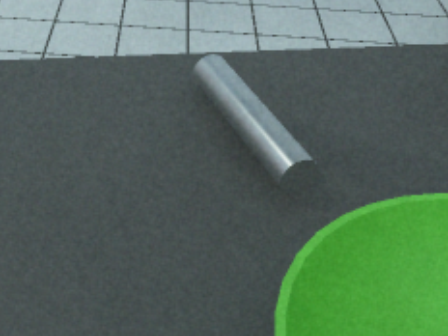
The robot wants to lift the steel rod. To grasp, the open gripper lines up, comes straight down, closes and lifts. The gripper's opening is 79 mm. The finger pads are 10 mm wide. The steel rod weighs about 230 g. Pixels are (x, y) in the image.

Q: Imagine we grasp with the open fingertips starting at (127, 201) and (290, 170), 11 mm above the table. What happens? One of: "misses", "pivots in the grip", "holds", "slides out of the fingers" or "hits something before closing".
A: hits something before closing
